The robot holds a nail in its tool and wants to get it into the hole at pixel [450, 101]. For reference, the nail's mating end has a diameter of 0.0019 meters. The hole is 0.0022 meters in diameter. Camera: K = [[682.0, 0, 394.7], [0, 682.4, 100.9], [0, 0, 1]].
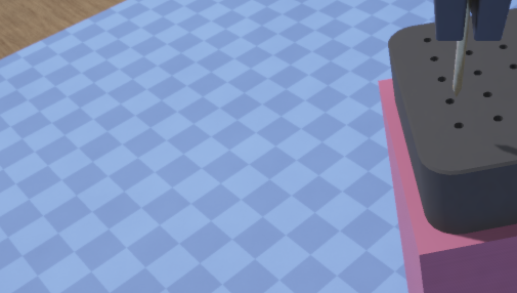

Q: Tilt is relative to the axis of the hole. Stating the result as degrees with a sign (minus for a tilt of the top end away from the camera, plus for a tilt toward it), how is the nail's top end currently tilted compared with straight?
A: +13°
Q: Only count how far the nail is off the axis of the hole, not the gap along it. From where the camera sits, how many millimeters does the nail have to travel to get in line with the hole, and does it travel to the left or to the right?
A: 1.4 mm, to the left
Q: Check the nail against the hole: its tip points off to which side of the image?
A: Left
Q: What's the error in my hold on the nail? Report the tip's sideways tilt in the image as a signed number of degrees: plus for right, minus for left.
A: -6°
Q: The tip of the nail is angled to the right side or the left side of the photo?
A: It is angled to the left side.
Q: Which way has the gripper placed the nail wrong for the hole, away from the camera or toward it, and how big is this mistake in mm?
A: Toward the camera, 13.2 mm.
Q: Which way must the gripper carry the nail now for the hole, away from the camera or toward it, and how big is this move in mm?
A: Away from the camera, 13.2 mm.
